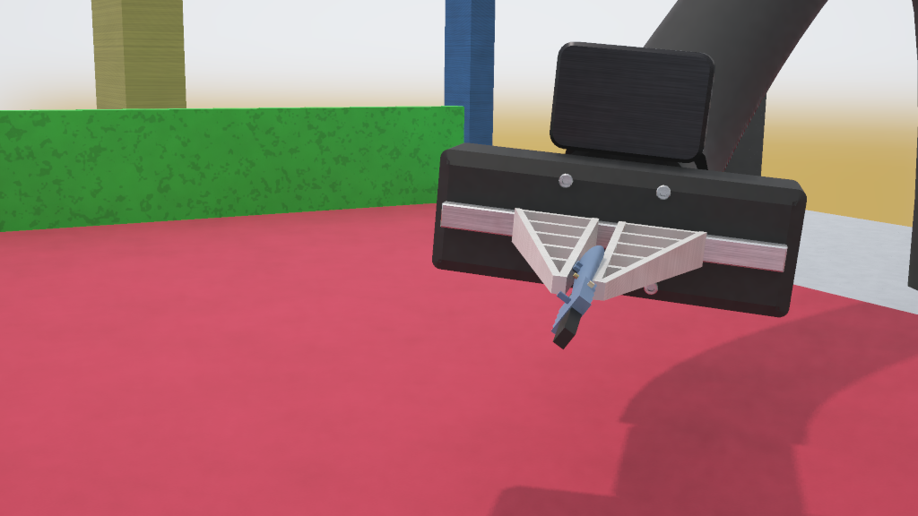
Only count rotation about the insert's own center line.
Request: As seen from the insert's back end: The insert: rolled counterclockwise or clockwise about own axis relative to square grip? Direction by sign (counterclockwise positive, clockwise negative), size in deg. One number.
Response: 30.7
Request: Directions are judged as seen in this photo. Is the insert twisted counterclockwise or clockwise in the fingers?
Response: Clockwise
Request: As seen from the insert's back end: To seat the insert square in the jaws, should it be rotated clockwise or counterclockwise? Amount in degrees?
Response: Clockwise, 30.7°
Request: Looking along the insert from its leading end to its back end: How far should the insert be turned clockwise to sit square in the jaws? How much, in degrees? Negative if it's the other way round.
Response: -30.7
